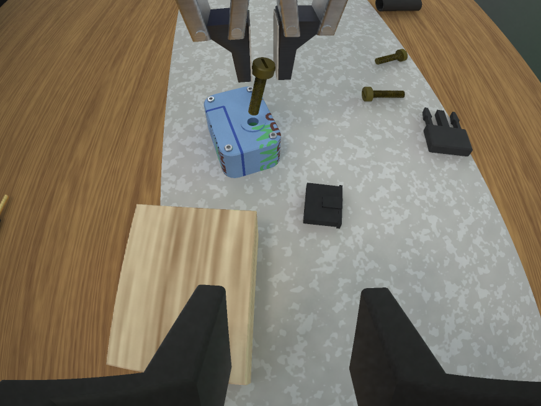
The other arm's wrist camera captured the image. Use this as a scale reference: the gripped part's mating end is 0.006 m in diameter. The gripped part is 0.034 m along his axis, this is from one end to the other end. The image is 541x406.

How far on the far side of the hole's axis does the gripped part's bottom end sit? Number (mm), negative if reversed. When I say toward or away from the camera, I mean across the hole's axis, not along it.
-6

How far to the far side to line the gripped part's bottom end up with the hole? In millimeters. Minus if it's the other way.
6

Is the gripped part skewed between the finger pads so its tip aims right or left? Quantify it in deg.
Left, 11°

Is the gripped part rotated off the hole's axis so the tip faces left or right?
Left

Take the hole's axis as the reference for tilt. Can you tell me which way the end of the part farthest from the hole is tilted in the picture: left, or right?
Right
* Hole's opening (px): (252, 121)
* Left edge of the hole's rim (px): (247, 122)
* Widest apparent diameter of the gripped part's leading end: 11 px
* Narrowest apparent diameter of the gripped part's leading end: 7 px
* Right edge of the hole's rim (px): (258, 121)
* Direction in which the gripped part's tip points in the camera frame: [-0.24, 0.54, 0.81]
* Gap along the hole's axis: 14 mm
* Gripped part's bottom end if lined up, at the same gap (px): (252, 104)
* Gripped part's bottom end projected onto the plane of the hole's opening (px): (254, 128)
